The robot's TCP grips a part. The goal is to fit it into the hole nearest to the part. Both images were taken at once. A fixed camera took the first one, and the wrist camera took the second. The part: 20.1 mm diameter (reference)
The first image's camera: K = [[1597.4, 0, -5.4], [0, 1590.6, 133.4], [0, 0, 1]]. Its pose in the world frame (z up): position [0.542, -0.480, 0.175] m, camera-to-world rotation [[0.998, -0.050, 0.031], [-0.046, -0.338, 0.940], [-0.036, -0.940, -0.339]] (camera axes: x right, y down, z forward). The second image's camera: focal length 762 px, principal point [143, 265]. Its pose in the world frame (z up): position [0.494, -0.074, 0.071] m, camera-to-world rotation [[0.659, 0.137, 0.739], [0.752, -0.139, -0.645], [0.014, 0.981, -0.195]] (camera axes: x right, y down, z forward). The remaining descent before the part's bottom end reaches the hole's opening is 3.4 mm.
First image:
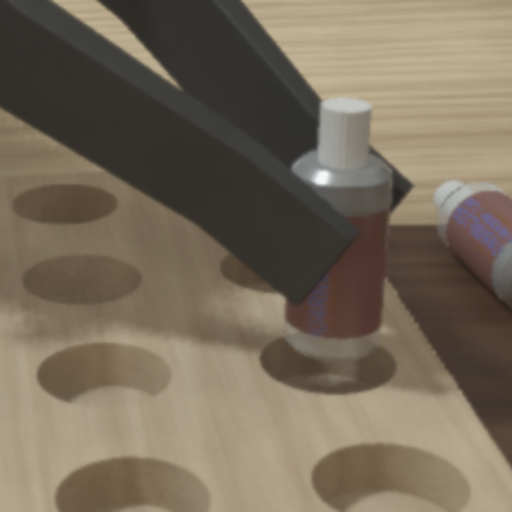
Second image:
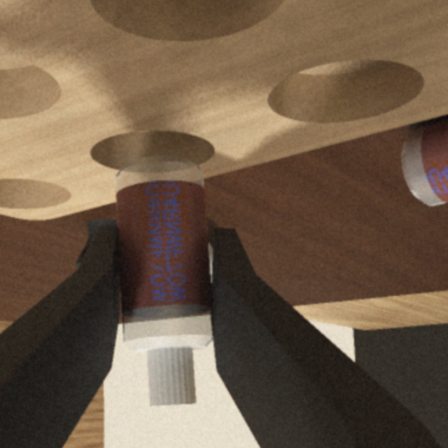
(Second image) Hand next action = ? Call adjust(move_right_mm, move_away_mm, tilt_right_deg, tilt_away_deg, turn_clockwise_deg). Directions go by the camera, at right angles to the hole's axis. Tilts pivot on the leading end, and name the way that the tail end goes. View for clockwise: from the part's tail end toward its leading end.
adjust(-1.3, 0.0, -2, 0, 0)
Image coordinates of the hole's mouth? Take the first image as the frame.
[327, 361]
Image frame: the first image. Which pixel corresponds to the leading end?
[330, 345]
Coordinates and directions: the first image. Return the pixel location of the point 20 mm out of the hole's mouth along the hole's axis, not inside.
[330, 276]
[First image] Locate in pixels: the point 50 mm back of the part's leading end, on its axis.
[345, 121]
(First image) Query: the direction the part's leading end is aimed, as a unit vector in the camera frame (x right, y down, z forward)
[0.01, 0.95, 0.31]
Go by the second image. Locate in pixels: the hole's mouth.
[152, 153]
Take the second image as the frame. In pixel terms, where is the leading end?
[158, 167]
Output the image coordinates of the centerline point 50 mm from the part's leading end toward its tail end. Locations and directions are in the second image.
[172, 389]
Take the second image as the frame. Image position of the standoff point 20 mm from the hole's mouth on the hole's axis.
[153, 238]
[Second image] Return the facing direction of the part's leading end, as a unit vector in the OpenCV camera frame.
[-0.06, -0.98, 0.19]
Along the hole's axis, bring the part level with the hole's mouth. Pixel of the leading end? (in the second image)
[158, 153]
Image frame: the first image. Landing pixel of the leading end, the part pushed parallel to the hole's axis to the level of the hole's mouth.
[330, 359]
